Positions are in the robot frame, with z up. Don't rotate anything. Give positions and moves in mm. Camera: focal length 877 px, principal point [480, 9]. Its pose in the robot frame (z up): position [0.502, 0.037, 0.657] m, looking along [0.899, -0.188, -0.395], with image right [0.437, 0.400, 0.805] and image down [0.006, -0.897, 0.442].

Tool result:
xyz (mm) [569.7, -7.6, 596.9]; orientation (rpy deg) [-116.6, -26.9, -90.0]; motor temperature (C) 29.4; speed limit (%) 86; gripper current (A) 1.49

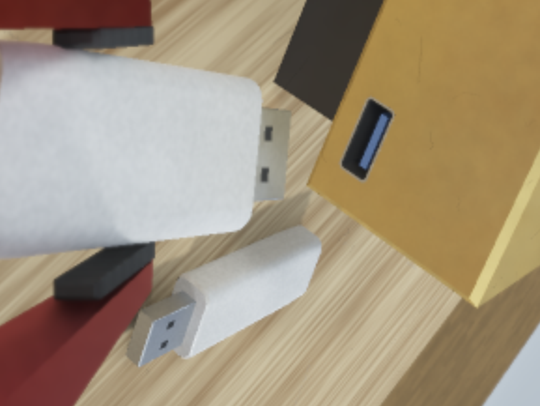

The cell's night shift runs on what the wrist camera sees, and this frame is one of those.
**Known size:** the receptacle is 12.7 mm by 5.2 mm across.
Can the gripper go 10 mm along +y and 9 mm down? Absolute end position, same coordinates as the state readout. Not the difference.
[569.7, 2.4, 587.9]
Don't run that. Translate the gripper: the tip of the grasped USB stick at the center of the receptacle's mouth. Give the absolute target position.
[593.7, -8.9, 596.8]
